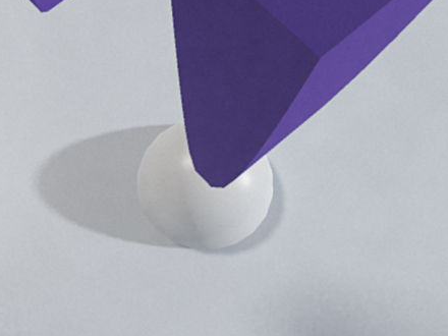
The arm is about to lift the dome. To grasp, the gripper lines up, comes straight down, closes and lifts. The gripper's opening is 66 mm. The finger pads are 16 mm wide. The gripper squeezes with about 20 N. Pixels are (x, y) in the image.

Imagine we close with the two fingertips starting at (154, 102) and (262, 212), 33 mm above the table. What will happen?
The fingers miss it, and close on air.
